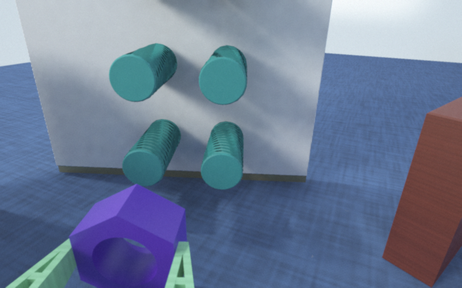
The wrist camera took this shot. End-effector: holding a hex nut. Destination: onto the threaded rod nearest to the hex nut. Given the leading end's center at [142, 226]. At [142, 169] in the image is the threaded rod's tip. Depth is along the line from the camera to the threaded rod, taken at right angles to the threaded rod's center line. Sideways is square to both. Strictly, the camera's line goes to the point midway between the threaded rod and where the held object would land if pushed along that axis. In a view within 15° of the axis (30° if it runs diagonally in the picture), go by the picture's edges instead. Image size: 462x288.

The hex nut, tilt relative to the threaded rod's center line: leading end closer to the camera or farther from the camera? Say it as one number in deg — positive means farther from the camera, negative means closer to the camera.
-1
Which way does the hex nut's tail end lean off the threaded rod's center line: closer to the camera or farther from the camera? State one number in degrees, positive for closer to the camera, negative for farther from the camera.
-1
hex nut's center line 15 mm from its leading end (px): [127, 258]
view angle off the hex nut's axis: 45 deg
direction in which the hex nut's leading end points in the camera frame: [0.07, -0.42, 0.90]
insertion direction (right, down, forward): [0.04, -0.41, 0.91]
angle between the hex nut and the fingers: 3 deg
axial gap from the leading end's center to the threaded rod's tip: 33 mm
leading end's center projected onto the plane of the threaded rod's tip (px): [165, 178]
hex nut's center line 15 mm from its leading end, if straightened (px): [128, 257]
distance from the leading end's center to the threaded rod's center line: 11 mm
